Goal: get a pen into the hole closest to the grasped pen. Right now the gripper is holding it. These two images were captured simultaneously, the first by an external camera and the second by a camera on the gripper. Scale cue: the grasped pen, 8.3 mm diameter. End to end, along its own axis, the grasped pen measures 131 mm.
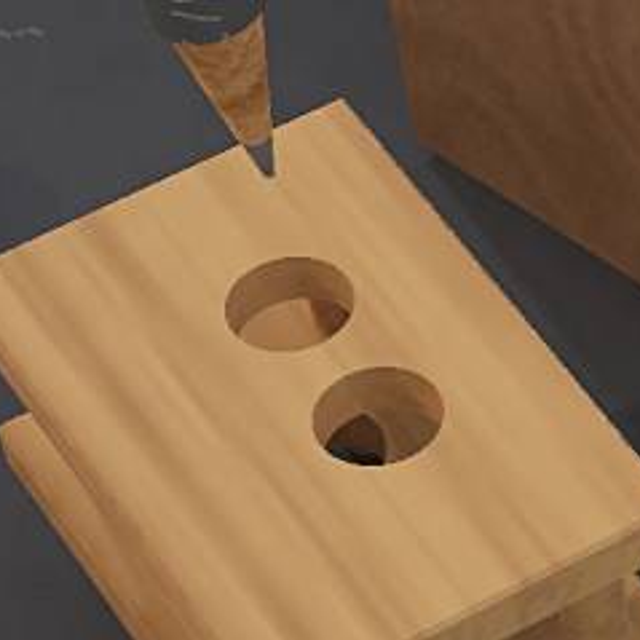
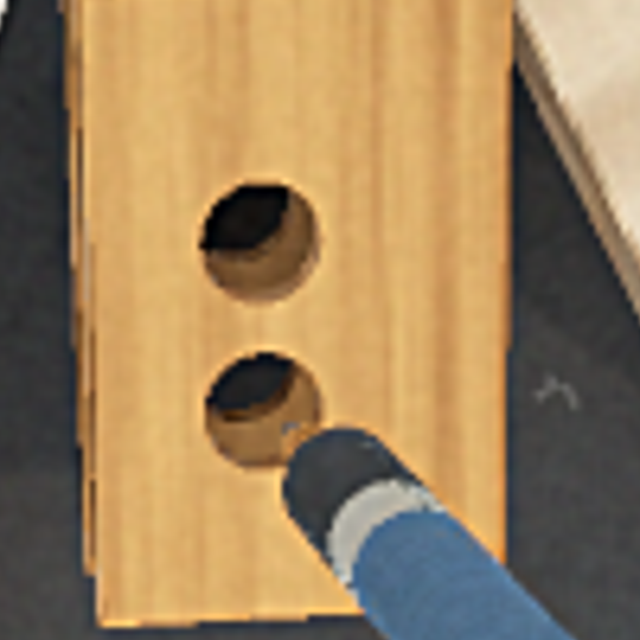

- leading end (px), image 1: (269, 174)
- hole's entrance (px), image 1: (289, 304)
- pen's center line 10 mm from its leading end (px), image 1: (233, 75)
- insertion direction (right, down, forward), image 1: [-0.01, 0.59, 0.80]
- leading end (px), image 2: (289, 426)
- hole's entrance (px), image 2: (263, 412)
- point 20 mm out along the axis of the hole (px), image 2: (294, 474)
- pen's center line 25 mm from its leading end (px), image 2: (364, 513)
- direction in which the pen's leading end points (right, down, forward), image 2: [-0.13, -0.39, 0.91]
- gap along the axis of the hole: 15.8 mm
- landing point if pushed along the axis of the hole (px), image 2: (265, 379)
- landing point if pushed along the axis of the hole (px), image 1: (304, 326)
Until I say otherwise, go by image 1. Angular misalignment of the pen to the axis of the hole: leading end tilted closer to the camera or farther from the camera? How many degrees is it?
1° farther
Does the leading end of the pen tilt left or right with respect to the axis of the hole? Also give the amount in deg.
5° right
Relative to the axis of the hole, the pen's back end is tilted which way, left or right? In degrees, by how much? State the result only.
5° left
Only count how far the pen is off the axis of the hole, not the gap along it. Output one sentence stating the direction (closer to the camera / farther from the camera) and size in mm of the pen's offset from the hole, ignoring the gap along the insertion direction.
The pen is 2.5 mm closer to the camera.
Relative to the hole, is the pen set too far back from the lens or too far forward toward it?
Too far forward toward the lens, 2.5 mm.
